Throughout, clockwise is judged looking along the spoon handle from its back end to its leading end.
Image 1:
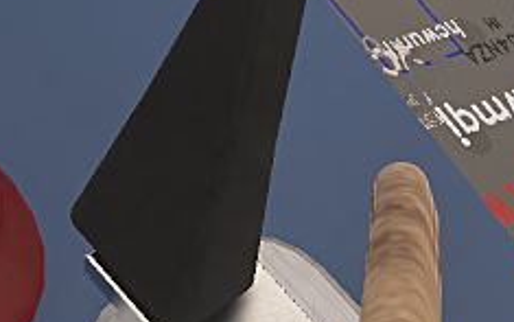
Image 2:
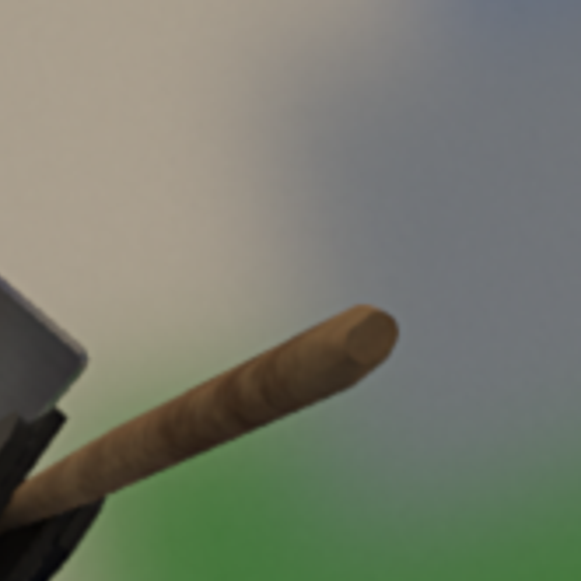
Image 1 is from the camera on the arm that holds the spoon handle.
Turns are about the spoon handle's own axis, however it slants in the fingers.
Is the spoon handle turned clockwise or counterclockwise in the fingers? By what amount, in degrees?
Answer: counterclockwise, 16°
